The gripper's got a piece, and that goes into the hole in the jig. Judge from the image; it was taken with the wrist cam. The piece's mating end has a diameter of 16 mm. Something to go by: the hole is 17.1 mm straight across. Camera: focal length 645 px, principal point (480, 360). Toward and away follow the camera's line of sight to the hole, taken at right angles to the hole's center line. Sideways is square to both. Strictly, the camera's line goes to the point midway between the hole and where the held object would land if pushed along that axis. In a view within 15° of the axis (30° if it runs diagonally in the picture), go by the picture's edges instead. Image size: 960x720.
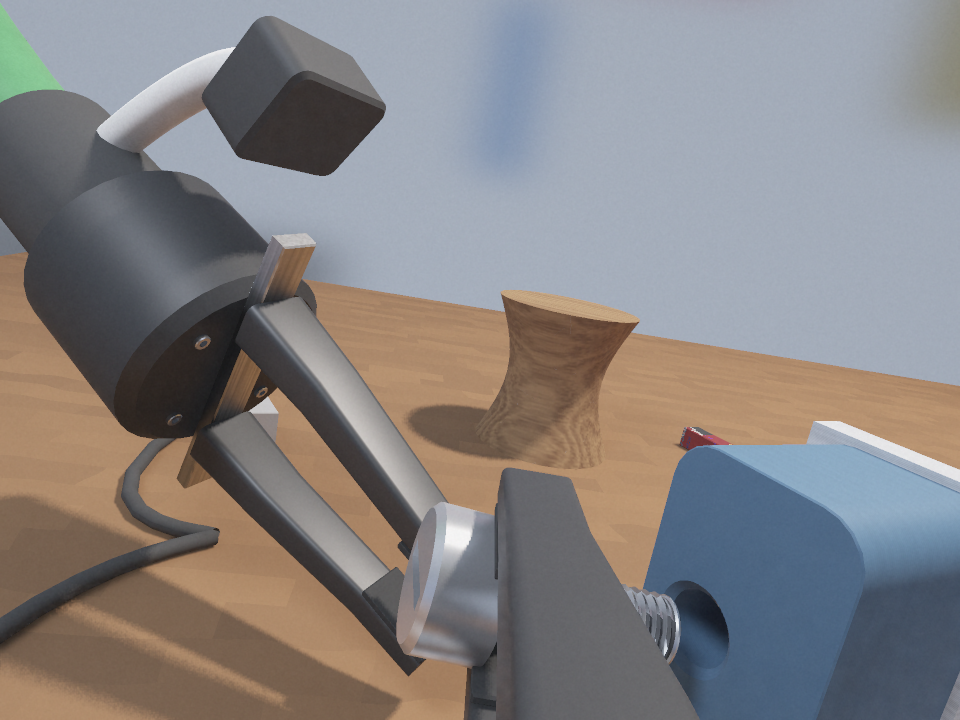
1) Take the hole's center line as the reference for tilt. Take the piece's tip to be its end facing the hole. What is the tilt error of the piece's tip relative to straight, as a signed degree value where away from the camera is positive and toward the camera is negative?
-9°
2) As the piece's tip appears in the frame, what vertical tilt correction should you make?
Tip tilted up
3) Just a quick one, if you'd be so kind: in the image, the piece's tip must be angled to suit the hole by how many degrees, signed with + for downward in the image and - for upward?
-20°
